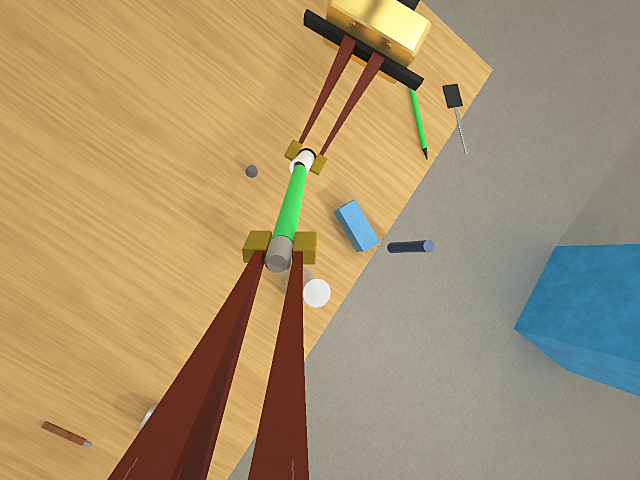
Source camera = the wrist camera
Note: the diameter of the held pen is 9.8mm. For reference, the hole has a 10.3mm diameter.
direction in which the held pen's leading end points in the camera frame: [0.01, -0.46, 0.89]

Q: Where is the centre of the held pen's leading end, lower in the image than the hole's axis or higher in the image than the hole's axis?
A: higher

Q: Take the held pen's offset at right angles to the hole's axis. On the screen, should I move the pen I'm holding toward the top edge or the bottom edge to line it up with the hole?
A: bottom
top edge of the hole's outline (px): [298, 161]
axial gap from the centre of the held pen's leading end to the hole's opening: 10 mm

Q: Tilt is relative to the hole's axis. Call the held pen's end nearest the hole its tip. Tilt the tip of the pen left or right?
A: Right

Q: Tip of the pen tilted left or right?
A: Left
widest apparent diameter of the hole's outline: 13 px
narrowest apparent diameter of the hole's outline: 12 px

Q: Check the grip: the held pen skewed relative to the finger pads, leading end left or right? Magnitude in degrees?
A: 0°
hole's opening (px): [298, 168]
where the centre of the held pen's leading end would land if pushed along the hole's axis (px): [304, 161]
